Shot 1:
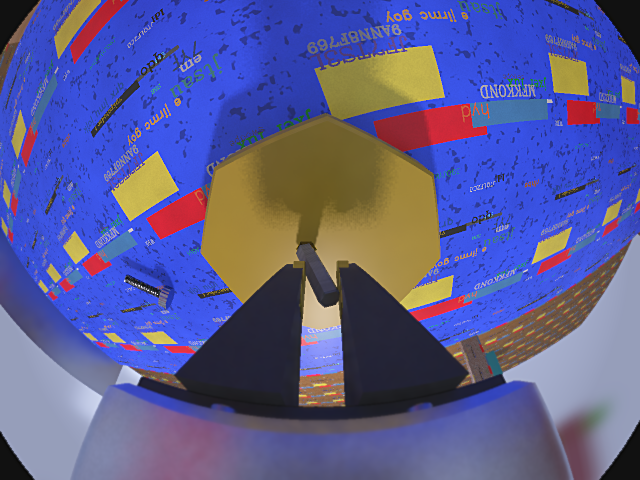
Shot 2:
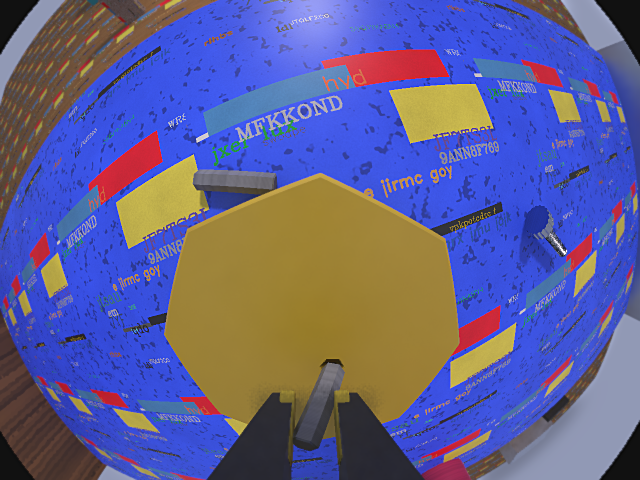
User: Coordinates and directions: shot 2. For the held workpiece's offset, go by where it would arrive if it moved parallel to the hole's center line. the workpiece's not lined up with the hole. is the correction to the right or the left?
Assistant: to the left
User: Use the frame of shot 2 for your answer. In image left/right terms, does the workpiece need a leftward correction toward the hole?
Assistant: Yes
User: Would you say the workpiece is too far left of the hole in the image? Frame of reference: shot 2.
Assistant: No
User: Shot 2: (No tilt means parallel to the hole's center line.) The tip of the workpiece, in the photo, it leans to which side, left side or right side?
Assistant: right
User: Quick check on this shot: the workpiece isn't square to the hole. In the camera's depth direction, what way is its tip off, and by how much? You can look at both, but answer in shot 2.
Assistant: Toward the camera, 4°
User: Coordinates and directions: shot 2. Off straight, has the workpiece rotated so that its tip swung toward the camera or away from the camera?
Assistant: Toward the camera
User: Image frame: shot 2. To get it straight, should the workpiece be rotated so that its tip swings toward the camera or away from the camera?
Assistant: Away from the camera
